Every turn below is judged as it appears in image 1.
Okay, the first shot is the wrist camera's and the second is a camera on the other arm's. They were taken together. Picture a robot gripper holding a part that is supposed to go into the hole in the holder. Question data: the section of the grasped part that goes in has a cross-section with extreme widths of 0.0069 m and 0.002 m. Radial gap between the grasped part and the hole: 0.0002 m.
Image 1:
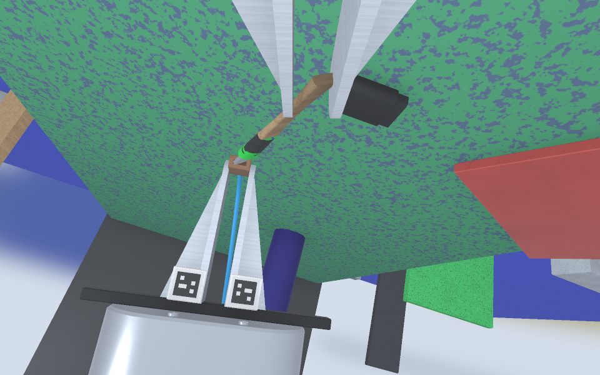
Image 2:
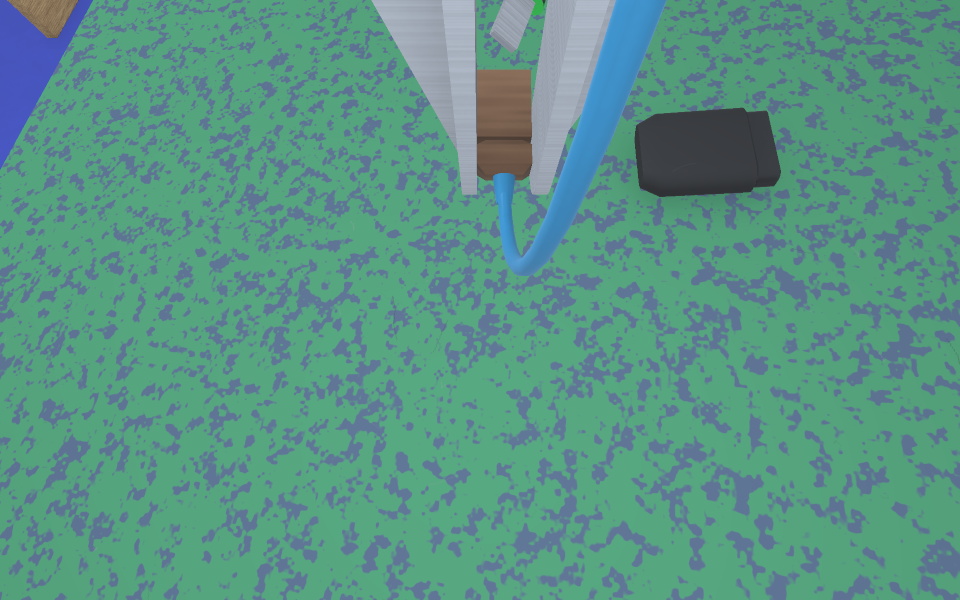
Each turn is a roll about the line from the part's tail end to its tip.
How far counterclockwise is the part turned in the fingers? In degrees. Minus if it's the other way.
28
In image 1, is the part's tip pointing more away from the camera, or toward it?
Away
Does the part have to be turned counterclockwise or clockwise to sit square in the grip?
Clockwise
